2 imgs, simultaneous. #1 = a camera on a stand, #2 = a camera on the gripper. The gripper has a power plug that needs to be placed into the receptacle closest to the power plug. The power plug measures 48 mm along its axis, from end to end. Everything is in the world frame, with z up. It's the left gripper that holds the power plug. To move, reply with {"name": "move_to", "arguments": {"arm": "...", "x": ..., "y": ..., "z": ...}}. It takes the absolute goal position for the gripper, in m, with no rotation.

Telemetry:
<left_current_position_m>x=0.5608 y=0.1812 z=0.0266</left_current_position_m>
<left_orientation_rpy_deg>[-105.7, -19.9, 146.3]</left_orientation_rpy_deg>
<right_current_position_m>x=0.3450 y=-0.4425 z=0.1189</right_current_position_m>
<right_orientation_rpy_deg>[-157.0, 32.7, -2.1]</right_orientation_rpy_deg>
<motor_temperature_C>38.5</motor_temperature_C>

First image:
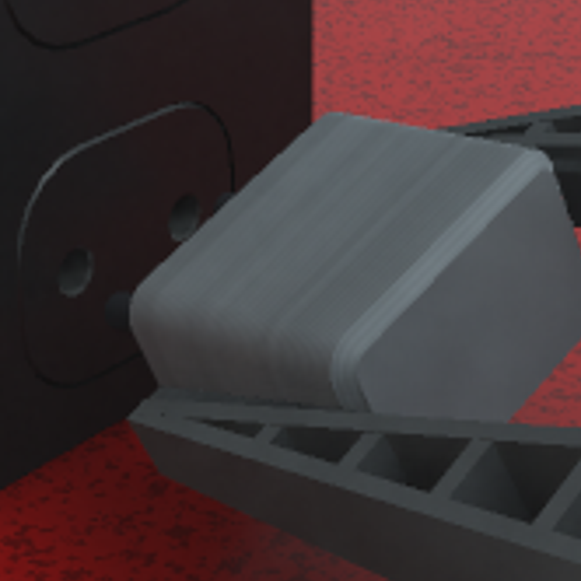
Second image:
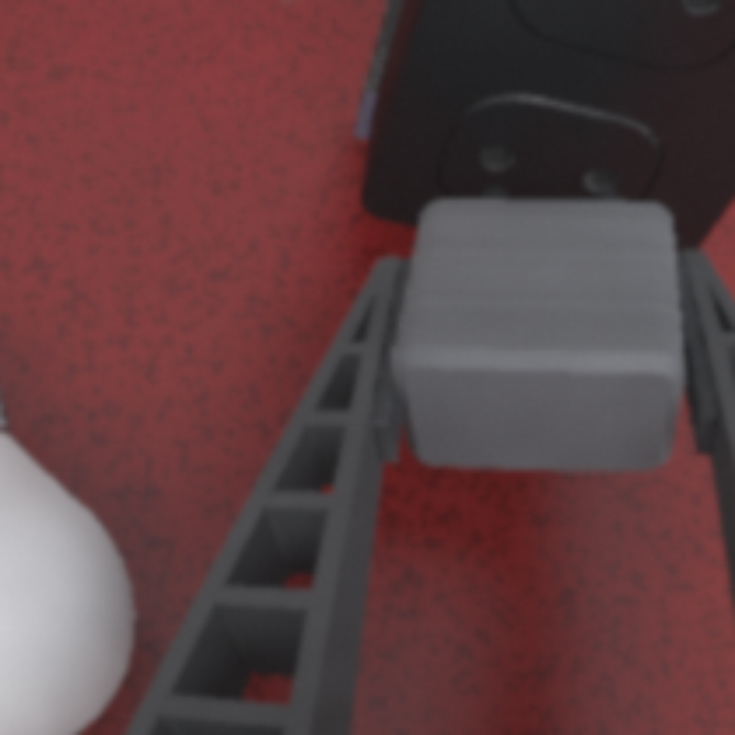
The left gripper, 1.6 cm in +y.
{"name": "move_to", "arguments": {"arm": "left", "x": 0.5608, "y": 0.1972, "z": 0.0266}}
